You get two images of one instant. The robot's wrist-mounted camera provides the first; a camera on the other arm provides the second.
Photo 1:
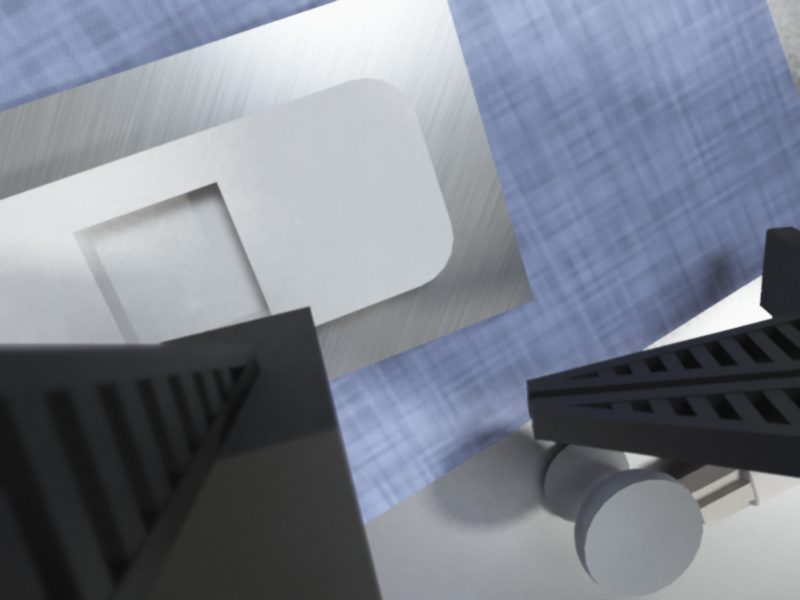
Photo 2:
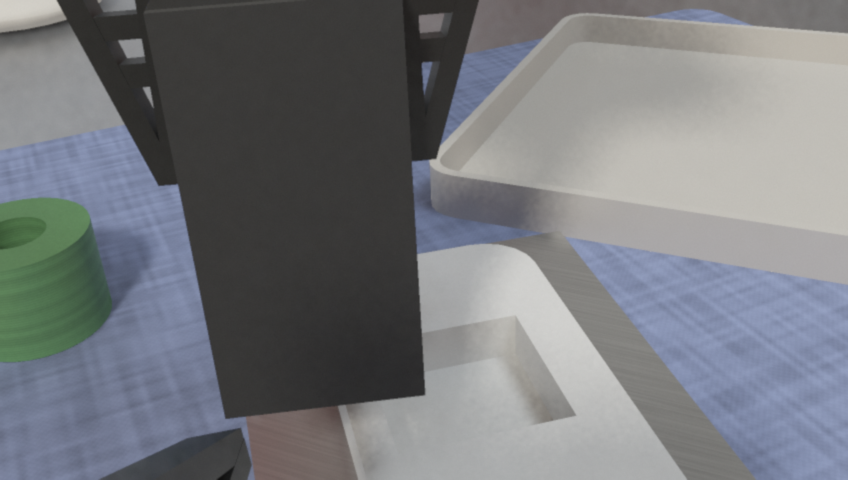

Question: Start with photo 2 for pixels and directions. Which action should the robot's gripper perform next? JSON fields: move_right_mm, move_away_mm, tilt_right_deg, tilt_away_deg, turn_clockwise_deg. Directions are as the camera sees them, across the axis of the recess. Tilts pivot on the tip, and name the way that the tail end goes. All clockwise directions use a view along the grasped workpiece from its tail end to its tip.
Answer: {"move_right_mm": 20.1, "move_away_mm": 11.3, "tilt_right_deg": 0, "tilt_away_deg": 0, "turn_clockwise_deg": -7}
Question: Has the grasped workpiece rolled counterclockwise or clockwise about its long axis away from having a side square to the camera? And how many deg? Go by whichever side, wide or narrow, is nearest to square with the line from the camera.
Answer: clockwise, 2°
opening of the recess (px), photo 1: (176, 275)
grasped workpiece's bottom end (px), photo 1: (255, 391)
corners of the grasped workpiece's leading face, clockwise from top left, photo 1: (160, 341), (310, 305), (342, 437), (202, 476)
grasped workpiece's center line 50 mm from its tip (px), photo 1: (240, 567)
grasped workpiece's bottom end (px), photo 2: (323, 348)
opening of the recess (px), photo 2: (462, 378)
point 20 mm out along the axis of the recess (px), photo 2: (458, 271)
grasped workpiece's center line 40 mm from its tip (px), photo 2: (288, 72)
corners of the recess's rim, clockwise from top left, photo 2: (361, 344), (515, 315), (576, 415), (398, 454)
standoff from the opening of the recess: 16.4 mm
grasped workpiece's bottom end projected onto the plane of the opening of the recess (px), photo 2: (334, 438)
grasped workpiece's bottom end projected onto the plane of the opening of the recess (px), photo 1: (257, 363)
